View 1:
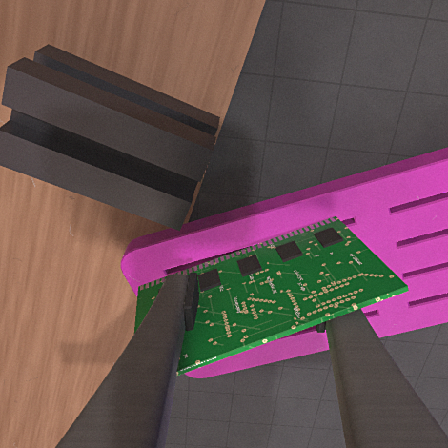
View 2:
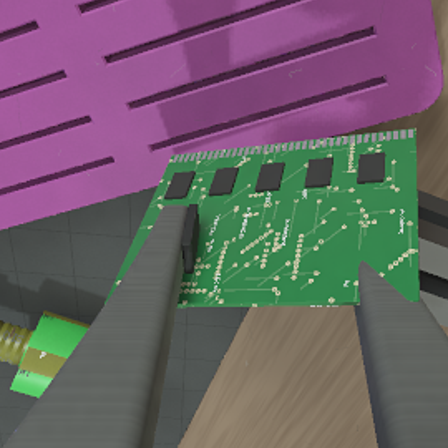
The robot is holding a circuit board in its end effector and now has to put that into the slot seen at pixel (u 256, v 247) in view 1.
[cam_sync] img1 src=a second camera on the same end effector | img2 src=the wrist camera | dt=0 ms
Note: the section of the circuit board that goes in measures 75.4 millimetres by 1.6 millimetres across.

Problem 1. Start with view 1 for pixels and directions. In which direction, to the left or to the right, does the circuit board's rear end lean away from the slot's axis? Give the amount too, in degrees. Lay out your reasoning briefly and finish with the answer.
Leading end at (238, 252)
50 mm back along its center line: (266, 326)
If it were straight, that would be at (233, 355)
The difference has a component of 32.6 px to the right
At about 3.71 px/mm, that's 32.6 / 3.71 = 8.8 mm
Its rear end leans asin(8.8 / 50) = 10° that way, so its leading end points to the left
So: 10° right

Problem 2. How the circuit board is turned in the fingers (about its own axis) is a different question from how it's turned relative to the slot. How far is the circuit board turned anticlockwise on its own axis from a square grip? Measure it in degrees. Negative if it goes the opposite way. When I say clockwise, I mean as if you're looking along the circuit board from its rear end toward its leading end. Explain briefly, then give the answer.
Across its leading end, its midline runs from (143, 286) to (332, 219)
Square in the fingers, that would run from (136, 259) to (334, 245)
So it's rolled about 17° anticlockwise
So: 17

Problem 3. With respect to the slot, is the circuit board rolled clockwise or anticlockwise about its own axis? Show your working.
Across its leading end, its midline runs from (143, 286) to (332, 219)
Matched to the slot, that would run from (145, 289) to (331, 215)
So it's rolled about 2° clockwise
So: clockwise

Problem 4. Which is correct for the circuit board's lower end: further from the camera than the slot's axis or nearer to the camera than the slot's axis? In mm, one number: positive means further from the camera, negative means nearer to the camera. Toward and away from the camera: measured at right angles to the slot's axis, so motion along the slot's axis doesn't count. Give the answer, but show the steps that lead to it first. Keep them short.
View 1: leading end at (238, 252), slot at (256, 247)
View 2: leading end at (285, 144), slot at (263, 115)
Let g be the gap along the axis, d the offset away from view 1's camera, and s the offset to the right in view 1
s ≈ -6.7 mm
In view 1 it looks 1.7 mm out along the axis: 0.55 g + 0.83 d + 0.03 s = 1.7
In view 2 it looks 8.4 mm out along the axis: 0.46 g - 0.89 d - 0.02 s = 8.4
Solving: g = 9.8 mm, d = -4.2 mm
So: -4.2

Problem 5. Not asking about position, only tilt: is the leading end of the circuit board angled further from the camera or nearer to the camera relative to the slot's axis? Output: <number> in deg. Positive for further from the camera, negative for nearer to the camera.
11

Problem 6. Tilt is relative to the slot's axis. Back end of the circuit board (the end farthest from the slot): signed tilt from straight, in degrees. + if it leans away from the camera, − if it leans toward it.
-11°
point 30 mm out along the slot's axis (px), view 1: (257, 298)
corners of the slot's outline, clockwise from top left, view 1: (166, 269), (351, 219), (352, 224), (169, 274)
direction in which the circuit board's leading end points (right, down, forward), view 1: [-0.18, -0.37, 0.91]
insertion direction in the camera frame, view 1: [0.00, -0.54, 0.84]
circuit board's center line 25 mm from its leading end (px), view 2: (271, 205)
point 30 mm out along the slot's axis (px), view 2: (263, 169)
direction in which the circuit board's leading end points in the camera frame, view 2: [0.18, -0.68, 0.71]
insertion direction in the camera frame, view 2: [0.00, -0.54, 0.84]
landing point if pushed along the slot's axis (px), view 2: (284, 128)
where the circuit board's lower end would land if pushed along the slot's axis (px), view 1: (239, 238)

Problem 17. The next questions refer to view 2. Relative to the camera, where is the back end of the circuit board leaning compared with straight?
Away from the camera

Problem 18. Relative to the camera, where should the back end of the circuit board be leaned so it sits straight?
Toward the camera
